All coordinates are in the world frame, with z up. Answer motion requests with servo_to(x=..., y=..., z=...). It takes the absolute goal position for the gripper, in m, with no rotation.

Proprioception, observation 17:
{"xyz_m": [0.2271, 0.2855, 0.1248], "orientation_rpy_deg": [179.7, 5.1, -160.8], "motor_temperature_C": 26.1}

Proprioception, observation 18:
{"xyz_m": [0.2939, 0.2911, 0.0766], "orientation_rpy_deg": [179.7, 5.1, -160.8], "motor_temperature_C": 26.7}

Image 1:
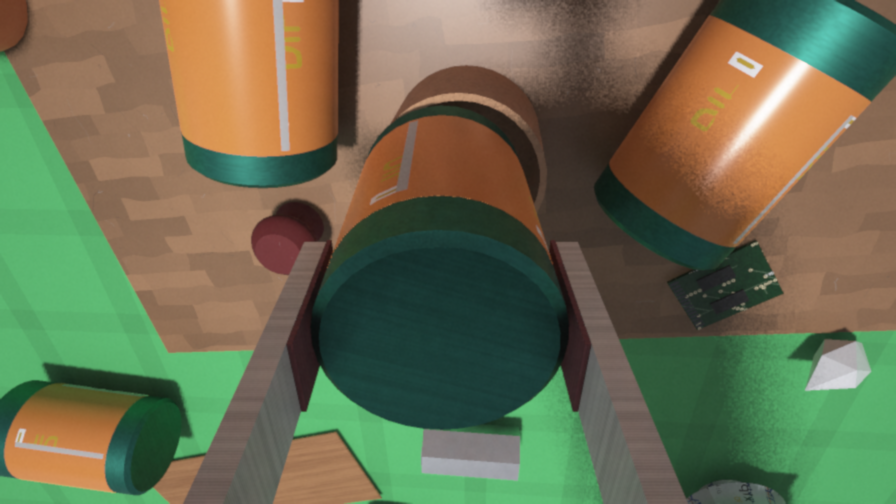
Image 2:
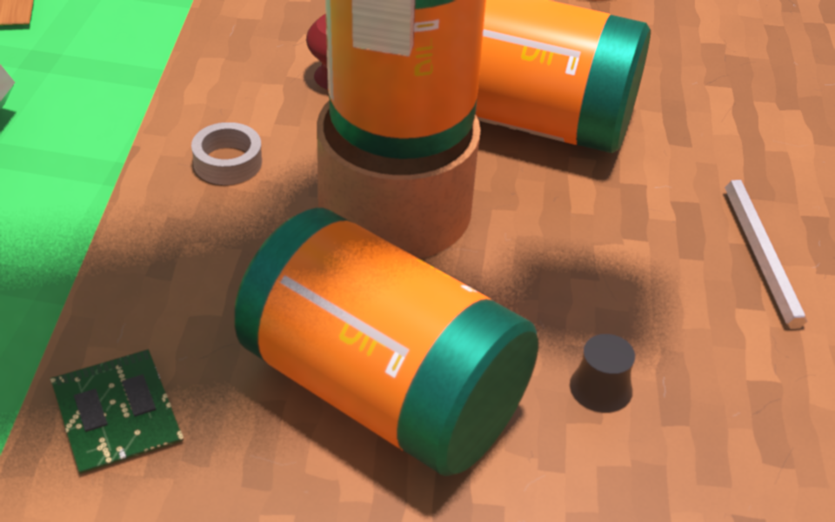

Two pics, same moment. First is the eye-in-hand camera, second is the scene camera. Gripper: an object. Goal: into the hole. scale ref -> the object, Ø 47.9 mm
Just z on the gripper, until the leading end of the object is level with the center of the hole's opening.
servo_to(x=0.2939, y=0.2911, z=0.0742)
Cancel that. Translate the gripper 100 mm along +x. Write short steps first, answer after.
Now at [0.2939, 0.2911, 0.0766]
Move by [0.1000, 0.0000, 0.0000]
x: 0.2939 + 0.1000 = 0.3939
y: 0.2911 + 0.0000 = 0.2911
z: 0.0766 + 0.0000 = 0.0766
Answer: servo_to(x=0.3939, y=0.2911, z=0.0766)
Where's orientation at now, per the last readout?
[179.7, 5.1, -160.8]
